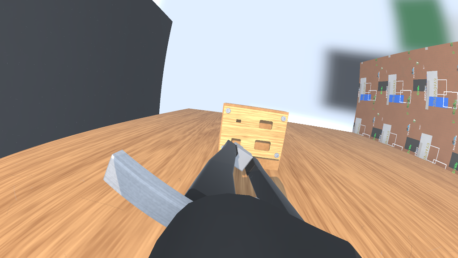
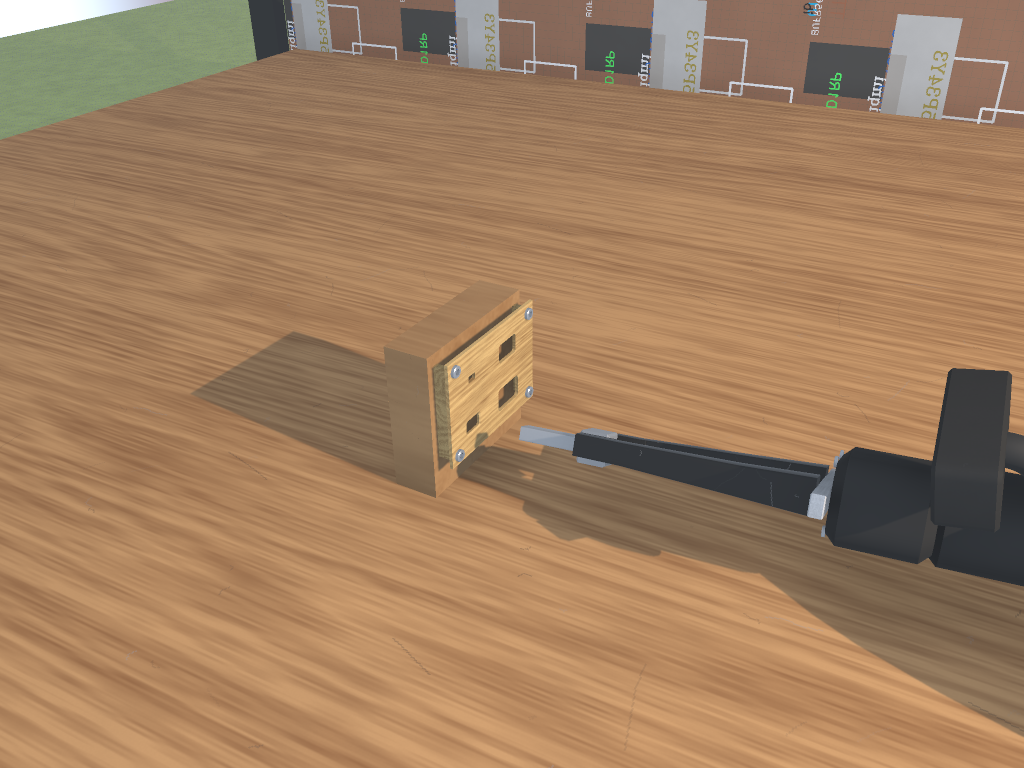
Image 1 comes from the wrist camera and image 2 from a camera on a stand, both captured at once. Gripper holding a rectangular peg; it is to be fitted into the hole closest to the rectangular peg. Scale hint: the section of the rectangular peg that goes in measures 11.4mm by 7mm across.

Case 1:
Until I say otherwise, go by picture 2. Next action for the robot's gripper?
Tilt the rectangular peg's rear end 6° down in the image and 4° closer to the camera, pivoting on its tip. Twist it 28° counterclockwise, as seen from its rear end. Move the rectangular peg 3.5 mm down in the image and 1.9 mm closer to the camera. Then guide it straight in.
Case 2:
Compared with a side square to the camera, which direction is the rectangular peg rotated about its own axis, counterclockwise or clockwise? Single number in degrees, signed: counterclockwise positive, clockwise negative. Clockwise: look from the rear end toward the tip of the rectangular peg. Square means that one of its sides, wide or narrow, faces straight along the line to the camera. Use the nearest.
7
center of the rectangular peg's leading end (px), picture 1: (237, 146)
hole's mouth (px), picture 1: (235, 141)
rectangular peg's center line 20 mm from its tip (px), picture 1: (238, 151)
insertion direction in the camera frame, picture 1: [0.09, -0.16, 0.98]
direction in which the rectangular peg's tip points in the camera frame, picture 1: [-0.02, -0.14, 0.99]
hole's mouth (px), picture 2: (473, 423)
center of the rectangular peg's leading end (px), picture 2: (524, 432)
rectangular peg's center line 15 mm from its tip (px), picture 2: (552, 438)
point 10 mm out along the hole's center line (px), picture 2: (490, 429)
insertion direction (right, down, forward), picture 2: [-0.86, -0.25, 0.44]
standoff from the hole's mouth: 27.6 mm
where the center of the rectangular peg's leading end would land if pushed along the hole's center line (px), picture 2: (477, 417)
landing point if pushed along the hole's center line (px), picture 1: (238, 141)
